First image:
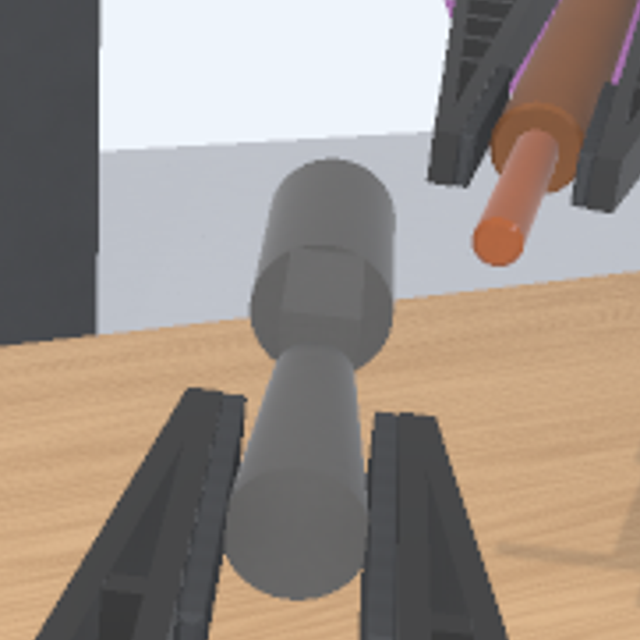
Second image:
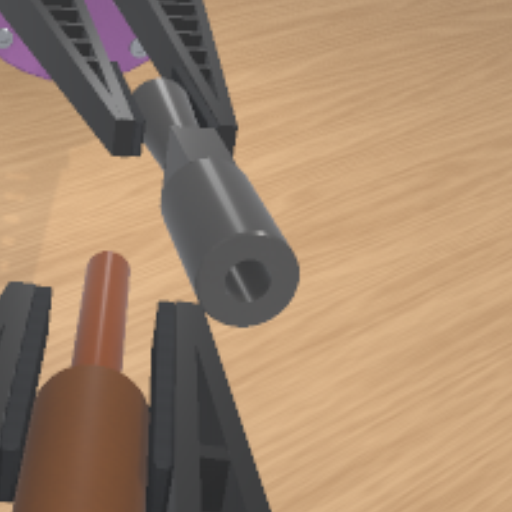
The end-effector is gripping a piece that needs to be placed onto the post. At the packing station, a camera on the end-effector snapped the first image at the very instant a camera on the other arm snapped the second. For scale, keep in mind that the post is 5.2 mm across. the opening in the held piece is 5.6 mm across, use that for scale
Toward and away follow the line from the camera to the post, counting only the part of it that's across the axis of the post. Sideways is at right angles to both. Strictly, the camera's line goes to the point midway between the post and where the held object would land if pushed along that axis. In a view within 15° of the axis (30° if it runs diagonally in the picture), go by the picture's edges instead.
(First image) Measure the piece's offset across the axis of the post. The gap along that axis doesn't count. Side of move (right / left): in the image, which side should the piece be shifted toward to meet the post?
Right
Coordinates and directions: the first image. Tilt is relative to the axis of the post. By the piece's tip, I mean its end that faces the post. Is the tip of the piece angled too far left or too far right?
Too far left
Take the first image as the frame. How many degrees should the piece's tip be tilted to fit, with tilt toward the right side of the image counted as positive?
10°
